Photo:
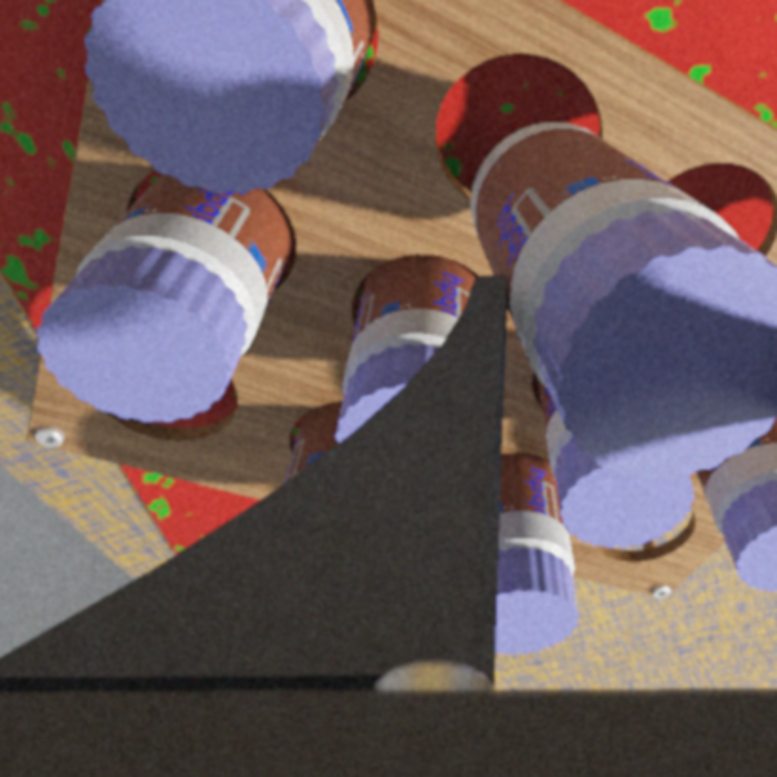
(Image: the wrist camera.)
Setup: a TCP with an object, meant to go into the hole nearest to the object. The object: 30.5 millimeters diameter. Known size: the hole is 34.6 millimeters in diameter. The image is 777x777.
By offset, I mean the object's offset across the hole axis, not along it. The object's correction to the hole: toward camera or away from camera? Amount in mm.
Toward camera, 7.0 mm.
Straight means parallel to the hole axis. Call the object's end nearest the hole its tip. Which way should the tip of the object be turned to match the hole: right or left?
Right
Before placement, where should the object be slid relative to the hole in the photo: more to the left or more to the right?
It should be slid more to the left.
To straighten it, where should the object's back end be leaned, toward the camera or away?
It should be leaned away from the camera.
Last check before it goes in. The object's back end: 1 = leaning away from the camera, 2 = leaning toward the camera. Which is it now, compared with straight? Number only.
2
